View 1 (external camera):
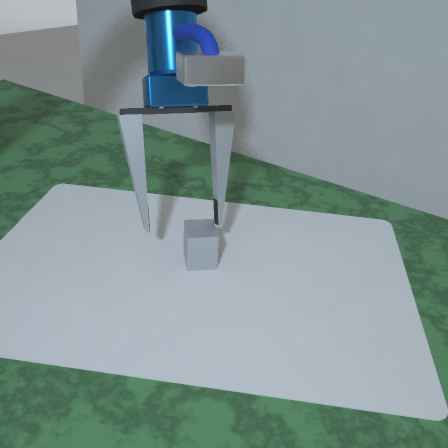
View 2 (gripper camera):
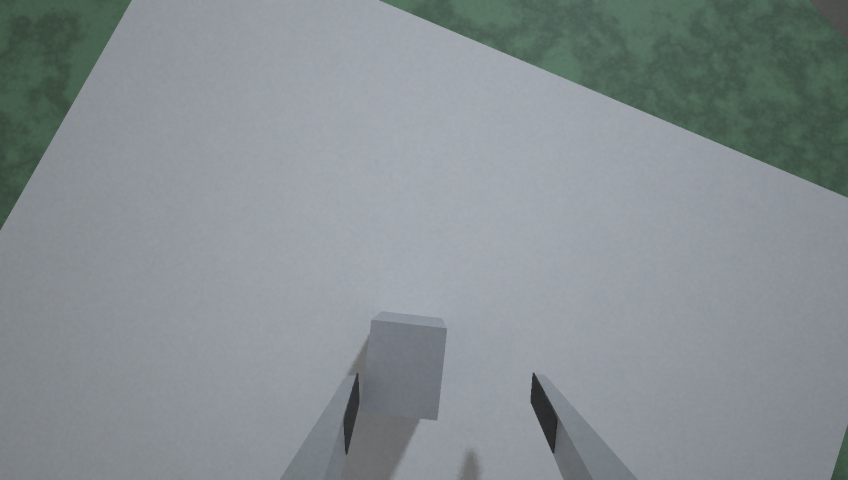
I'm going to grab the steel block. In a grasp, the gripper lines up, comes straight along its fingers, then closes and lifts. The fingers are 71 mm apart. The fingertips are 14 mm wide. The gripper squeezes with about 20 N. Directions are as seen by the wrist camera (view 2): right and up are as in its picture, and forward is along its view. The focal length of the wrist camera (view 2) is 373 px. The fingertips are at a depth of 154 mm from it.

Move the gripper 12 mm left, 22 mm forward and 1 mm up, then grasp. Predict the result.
It's held firmly, and lifts cleanly.

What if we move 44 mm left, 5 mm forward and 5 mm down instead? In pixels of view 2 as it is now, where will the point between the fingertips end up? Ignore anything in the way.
[342, 393]
